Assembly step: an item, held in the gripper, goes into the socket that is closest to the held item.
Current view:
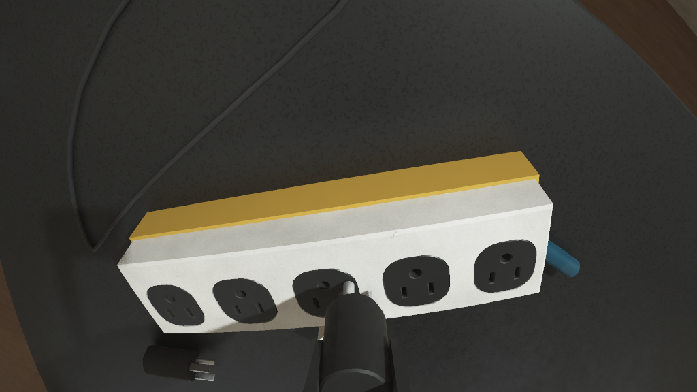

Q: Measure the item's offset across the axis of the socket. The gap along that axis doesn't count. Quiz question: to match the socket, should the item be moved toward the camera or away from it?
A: Away from it
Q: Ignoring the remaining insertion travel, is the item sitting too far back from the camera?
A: No.
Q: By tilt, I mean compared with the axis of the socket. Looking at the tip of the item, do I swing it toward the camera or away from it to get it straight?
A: Toward
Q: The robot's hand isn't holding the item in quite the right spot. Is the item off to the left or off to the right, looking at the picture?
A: It's off to the right.
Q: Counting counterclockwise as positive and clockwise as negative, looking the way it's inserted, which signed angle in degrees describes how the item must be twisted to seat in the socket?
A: -20°
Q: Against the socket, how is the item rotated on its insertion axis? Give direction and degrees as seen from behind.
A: Anticlockwise 20°
